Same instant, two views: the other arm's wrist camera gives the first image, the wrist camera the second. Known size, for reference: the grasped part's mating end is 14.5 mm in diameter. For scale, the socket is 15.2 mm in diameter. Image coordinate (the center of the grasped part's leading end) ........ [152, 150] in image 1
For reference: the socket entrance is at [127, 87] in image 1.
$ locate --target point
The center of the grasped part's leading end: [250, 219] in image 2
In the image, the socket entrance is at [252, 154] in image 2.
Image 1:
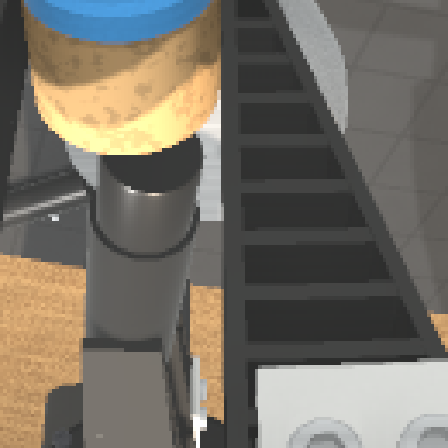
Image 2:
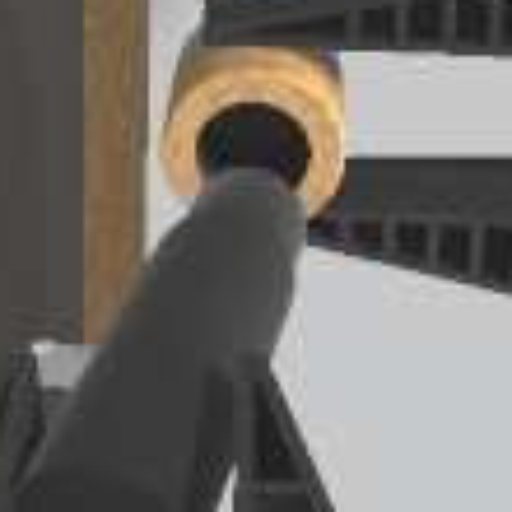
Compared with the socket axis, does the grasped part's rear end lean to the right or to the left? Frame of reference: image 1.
left

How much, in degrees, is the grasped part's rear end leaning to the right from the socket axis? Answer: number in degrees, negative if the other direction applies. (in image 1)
-5.6

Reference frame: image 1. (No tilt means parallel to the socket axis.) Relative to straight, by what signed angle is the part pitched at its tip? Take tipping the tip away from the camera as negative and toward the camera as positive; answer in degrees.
+9.0°

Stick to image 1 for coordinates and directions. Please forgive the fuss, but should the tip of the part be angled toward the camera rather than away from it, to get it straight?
No

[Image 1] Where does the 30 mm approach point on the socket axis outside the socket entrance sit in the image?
[138, 227]

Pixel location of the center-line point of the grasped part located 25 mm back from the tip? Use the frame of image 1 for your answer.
[141, 235]

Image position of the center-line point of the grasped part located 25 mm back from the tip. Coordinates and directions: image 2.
[208, 309]

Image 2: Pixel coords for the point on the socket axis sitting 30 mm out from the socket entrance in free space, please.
[243, 277]

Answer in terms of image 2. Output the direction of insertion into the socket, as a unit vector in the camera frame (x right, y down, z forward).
[0.05, -0.56, 0.83]

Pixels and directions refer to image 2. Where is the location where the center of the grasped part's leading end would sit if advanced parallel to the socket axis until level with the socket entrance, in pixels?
[253, 173]

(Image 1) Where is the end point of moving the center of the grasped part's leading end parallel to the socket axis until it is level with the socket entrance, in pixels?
[148, 88]
